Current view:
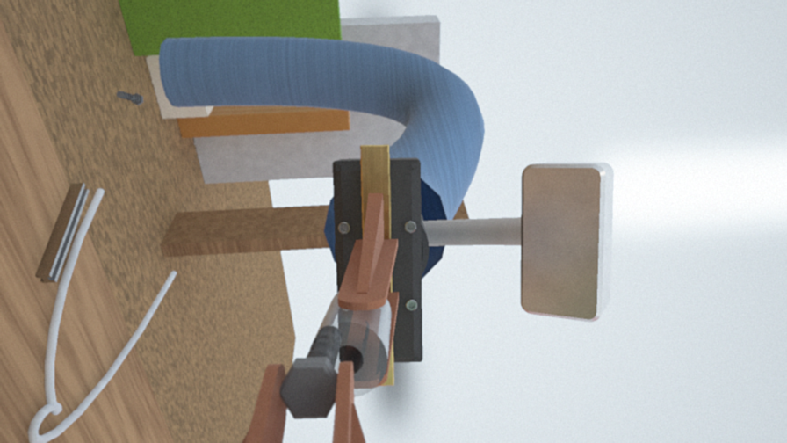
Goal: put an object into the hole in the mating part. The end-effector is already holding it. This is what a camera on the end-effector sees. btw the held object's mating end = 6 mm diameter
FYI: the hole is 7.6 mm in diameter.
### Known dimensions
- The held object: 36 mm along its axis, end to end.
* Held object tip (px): x=329, y=337
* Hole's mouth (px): x=347, y=360
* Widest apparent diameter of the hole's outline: 31 px
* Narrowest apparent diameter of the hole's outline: 29 px
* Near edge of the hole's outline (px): x=352, y=346
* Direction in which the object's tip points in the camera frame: [-0.03, -0.03, 1.00]
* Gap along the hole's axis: 0.57 cm
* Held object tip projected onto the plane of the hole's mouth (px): x=332, y=328
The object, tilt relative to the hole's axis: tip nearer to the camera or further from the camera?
Further
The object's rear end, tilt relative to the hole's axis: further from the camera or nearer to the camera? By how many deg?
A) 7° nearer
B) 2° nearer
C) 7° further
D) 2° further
A
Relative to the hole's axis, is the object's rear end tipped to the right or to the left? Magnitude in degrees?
1° right
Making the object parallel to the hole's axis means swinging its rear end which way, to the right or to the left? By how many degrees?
1° left
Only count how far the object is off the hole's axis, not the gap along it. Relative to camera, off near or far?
Near
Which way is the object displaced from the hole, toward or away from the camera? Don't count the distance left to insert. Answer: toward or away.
toward
